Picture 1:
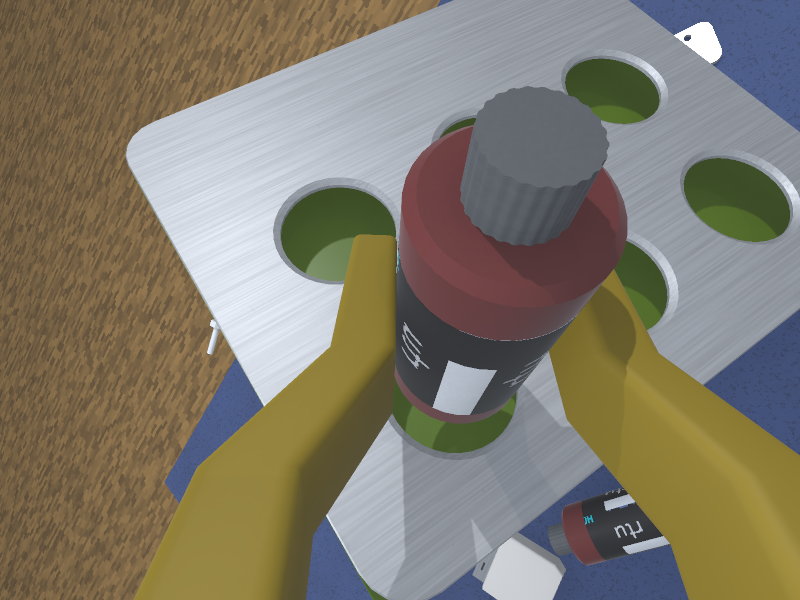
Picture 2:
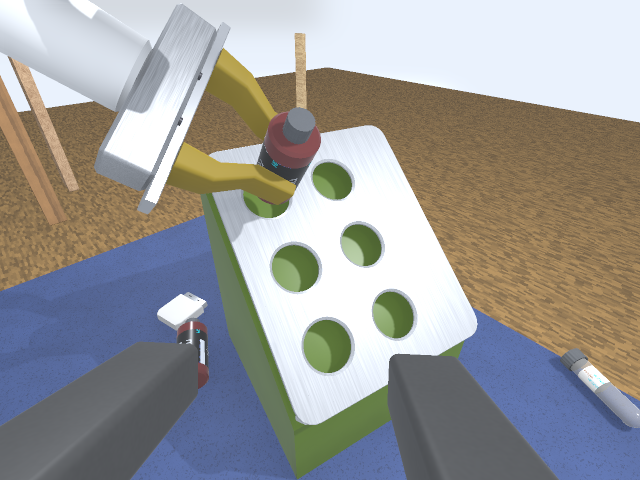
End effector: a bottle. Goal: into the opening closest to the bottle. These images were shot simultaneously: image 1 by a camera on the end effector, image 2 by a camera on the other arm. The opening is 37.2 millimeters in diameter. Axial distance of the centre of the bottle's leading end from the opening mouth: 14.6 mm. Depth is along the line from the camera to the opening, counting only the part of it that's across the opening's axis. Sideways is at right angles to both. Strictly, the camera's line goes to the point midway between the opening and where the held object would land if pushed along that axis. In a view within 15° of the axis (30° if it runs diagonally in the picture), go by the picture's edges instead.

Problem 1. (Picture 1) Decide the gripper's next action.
It's lined up and straight, so guide it straight in.
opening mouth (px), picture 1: (452, 383)
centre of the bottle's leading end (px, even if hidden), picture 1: (455, 361)
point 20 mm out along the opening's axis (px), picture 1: (462, 358)
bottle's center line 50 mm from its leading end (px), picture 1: (493, 259)
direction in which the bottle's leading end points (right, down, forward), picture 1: [-0.04, 0.45, 0.89]
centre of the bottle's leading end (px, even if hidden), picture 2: (272, 186)
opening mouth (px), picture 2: (267, 195)
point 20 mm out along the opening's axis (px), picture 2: (272, 183)
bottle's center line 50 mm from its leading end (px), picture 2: (289, 148)
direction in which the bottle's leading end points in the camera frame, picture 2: [-0.32, 0.34, 0.88]
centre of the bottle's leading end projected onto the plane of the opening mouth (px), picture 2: (269, 195)
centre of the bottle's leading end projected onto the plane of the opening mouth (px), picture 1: (448, 379)
